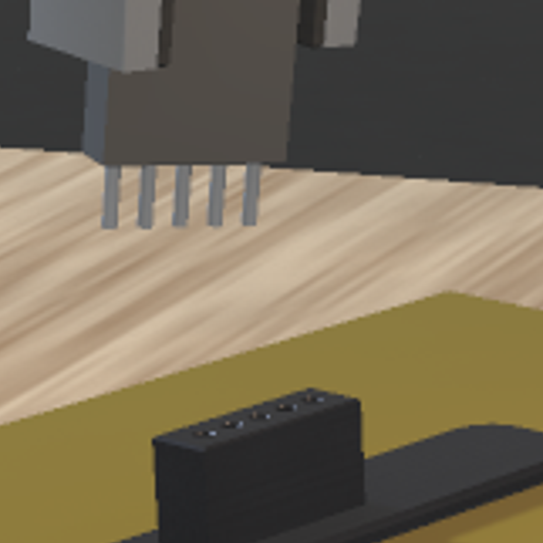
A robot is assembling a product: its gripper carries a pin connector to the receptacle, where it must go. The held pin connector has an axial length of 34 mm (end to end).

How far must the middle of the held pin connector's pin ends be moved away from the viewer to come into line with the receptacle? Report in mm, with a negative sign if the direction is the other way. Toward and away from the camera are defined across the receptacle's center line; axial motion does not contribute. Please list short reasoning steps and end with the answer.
Tip at (179, 226), receptacle at (258, 416)
Gap along the axis ≈ 21.1 mm
Pushed straight in, it lands at (189, 383)
Its miss has a component of 35.4 px away from the viewer
Scale that way ≈ 2.08 px/mm
Offset = 35.4 / 2.08 = 17.0 mm
Final answer: -17.0
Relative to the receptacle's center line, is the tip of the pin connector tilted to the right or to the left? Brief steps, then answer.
Tip at (179, 226)
20 mm back along its center line: (191, 73)
If it were straight, that would be at (170, 71)
The difference has a component of 20.7 px to the right
At about 7.8 px/mm, that's 20.7 / 7.8 = 2.7 mm
Its rear end leans asin(2.7 / 20) = 8° that way, so its tip points to the left
Final answer: left
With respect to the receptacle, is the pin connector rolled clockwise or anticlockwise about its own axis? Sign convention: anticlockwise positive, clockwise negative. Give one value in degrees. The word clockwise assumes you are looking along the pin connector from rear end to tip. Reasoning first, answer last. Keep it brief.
Across its tip, its midline runs from (102, 228) to (255, 224)
Matched to the receptacle, that would run from (118, 235) to (238, 216)
So it's rolled about 19° clockwise
Final answer: -19
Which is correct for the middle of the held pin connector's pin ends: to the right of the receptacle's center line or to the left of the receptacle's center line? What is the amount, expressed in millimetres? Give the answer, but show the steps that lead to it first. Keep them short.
Tip at (179, 226), receptacle at (258, 416)
Gap along the axis ≈ 21.1 mm
Pushed straight in, it lands at (189, 383)
Its miss has a component of 66.9 px to the left
Scale that way ≈ 7.64 px/mm
Offset = 66.9 / 7.64 = 8.8 mm
Final answer: left, 8.8 mm
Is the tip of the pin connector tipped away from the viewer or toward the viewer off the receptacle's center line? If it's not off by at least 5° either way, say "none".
none
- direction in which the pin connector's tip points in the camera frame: [-0.14, 0.88, 0.45]
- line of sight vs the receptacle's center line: 74°
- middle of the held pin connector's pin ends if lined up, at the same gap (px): (249, 255)
